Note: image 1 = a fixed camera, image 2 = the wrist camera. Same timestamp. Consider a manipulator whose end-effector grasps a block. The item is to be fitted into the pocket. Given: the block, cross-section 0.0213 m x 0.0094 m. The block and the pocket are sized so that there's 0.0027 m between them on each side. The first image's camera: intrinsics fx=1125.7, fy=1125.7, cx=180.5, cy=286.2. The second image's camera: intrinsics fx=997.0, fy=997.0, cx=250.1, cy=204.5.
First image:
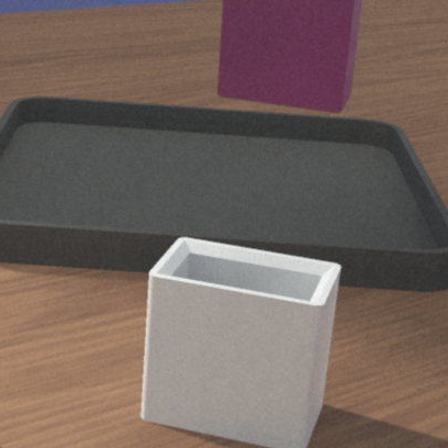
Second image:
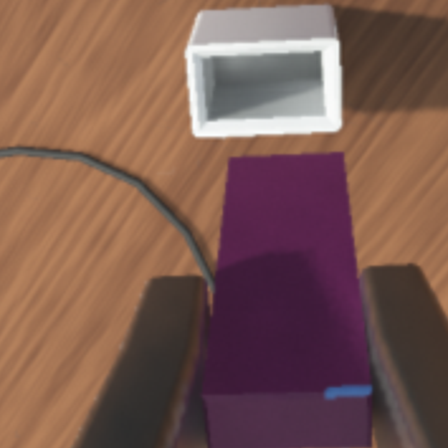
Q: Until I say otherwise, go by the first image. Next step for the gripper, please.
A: Swing the block's back end 4° farther from the camera, pivoting on its tip. Move the block 3.5 mm left and 6.5 mm farther from the camera. Then guide it straight in.
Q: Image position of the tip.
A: [284, 98]
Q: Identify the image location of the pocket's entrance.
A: [247, 269]
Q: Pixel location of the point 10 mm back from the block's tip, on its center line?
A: [289, 40]
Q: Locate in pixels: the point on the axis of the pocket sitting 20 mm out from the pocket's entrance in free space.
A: [256, 168]
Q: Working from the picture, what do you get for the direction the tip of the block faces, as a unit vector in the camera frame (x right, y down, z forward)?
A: [-0.05, 0.88, 0.47]
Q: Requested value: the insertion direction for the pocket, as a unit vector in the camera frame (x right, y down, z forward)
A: [-0.06, 0.91, 0.41]
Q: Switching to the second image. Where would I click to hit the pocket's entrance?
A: [264, 89]
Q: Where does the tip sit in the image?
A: [287, 175]
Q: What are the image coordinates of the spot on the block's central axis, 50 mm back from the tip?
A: [287, 332]
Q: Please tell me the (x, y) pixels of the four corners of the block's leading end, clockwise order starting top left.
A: [232, 158], [340, 153], [341, 192], [235, 196]
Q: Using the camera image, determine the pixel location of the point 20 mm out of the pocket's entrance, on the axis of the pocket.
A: [262, 120]
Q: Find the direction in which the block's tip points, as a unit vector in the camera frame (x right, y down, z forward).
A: [0.03, -0.48, 0.88]
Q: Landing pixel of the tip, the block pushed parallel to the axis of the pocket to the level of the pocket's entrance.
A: [287, 112]
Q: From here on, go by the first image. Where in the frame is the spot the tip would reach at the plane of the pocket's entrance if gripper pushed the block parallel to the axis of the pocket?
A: [264, 285]
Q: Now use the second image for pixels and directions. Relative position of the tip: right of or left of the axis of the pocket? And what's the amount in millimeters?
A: right, 5.2 mm
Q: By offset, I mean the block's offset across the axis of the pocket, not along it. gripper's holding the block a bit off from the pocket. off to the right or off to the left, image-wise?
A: to the right
